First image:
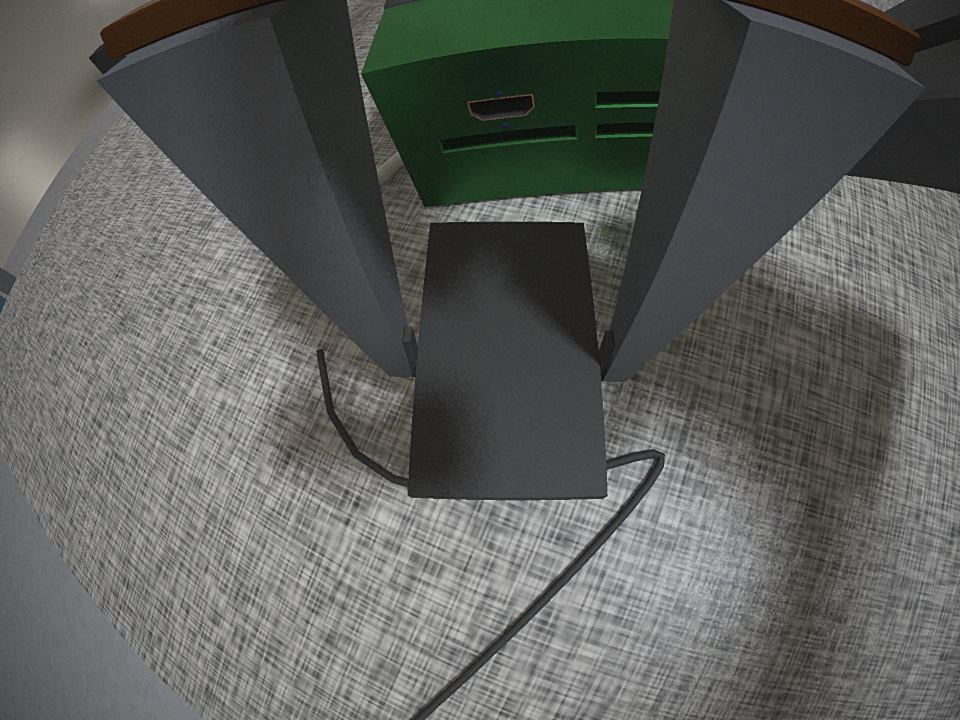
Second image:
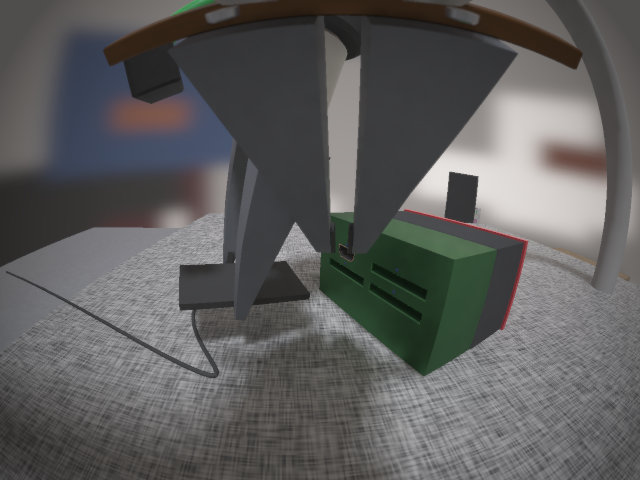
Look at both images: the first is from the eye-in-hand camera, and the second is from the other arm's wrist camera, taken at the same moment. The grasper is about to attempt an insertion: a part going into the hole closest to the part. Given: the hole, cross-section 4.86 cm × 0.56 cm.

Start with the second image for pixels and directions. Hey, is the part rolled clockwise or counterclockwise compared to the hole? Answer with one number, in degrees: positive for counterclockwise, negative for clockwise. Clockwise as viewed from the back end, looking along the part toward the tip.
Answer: -8
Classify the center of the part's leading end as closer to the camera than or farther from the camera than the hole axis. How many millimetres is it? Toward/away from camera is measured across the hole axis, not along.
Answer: 1.6 mm farther
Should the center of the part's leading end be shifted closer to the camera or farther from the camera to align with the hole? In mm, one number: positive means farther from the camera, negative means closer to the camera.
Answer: -1.6
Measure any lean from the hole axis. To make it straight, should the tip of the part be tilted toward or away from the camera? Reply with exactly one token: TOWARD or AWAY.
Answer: TOWARD
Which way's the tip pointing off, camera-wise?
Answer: Away from the camera.
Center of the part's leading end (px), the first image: (506, 225)
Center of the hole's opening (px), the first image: (508, 138)
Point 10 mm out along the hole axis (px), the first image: (508, 157)
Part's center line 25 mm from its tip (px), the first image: (507, 293)
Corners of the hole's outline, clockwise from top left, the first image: (440, 141), (575, 126), (576, 137), (443, 152)
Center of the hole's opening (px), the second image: (344, 271)
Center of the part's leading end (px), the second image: (296, 278)
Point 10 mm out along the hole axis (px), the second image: (333, 272)
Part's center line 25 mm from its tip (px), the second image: (262, 280)
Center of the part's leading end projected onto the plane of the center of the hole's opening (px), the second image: (343, 271)
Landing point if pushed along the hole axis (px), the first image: (504, 140)
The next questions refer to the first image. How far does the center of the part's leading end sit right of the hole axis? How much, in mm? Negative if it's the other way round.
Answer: -1.2
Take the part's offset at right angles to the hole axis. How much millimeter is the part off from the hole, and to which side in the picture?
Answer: 1.2 mm to the left
